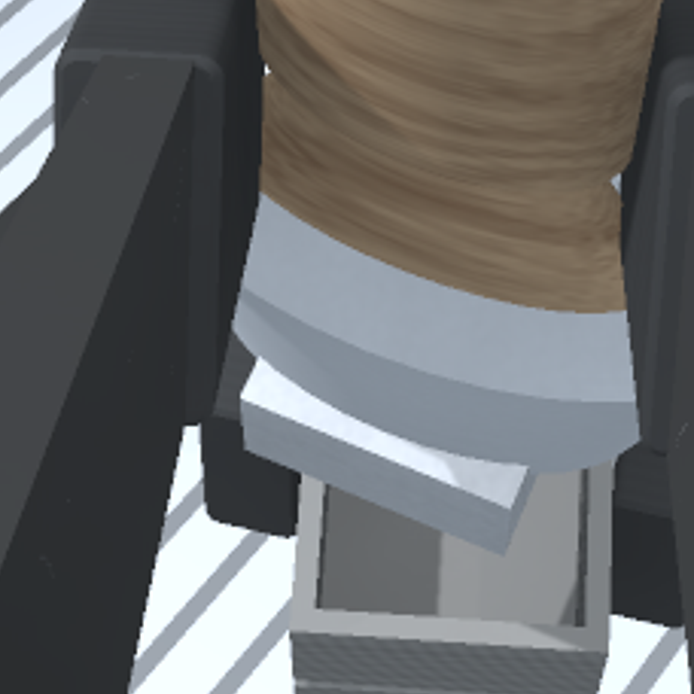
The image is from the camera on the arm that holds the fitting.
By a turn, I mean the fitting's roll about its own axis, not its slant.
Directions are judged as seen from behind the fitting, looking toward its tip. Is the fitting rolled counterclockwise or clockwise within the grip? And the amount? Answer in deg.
clockwise, 19.5°
